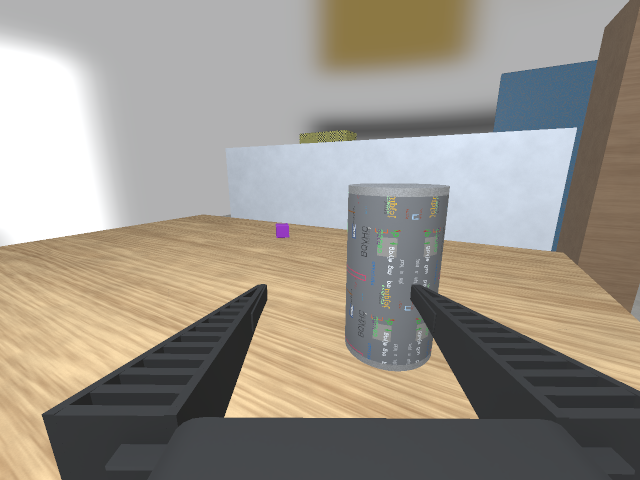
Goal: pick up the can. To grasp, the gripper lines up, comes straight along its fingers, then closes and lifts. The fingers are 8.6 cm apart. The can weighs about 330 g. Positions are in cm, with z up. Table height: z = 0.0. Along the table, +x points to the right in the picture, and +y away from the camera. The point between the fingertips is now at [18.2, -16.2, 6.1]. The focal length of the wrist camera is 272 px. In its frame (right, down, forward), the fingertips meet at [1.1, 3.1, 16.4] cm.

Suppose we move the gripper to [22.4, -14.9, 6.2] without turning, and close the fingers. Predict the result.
A finger catches its edge, and pushes it aside.

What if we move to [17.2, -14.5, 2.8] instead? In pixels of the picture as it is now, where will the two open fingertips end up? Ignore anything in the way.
[259, 325] and [384, 326]

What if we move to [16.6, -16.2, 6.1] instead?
[240, 291] and [383, 292]
